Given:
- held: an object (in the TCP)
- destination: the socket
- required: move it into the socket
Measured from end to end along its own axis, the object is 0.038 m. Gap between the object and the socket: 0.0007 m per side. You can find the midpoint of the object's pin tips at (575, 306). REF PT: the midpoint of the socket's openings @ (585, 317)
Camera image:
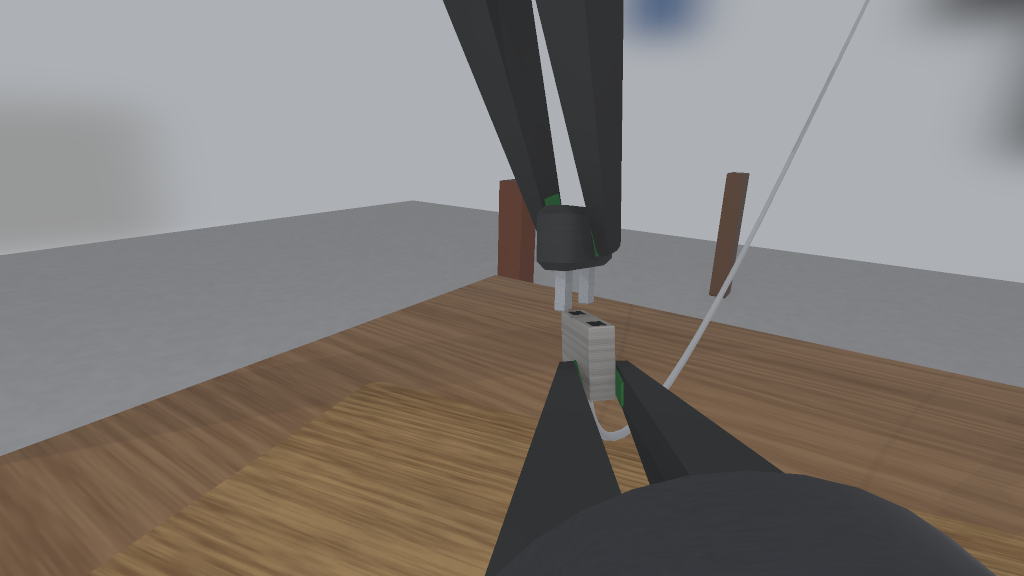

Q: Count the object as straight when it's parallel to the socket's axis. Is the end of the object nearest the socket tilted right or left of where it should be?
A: left
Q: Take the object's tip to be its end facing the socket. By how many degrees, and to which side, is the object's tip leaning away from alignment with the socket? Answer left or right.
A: 3 degrees, left
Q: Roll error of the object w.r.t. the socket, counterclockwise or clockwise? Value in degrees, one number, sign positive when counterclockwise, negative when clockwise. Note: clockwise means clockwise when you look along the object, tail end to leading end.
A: -41
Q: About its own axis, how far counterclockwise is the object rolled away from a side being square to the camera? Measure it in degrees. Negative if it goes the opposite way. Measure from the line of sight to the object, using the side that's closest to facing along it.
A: -23
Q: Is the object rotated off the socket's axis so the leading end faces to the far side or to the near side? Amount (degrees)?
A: Near side, 1 deg
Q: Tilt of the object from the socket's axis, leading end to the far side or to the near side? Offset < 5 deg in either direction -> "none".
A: none
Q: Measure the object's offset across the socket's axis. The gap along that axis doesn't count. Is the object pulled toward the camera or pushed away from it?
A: pushed
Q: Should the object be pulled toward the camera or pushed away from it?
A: pulled
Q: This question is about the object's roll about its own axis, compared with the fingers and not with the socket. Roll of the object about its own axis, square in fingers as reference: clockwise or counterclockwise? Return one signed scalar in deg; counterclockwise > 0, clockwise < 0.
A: 14
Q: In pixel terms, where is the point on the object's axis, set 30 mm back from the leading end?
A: (577, 228)
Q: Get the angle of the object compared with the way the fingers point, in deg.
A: 18 deg
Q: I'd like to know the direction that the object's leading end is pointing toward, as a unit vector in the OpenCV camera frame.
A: [-0.02, 0.99, 0.11]
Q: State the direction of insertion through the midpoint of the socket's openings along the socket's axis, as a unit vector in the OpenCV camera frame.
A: [0.03, 0.99, 0.12]
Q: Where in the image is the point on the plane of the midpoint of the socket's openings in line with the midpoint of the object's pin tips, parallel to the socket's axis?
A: (575, 312)
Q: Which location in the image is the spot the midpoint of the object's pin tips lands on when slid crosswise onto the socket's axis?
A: (585, 311)
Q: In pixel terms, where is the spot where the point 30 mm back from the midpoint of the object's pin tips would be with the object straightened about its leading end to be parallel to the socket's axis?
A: (573, 228)
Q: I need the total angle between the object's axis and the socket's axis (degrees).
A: 3 deg
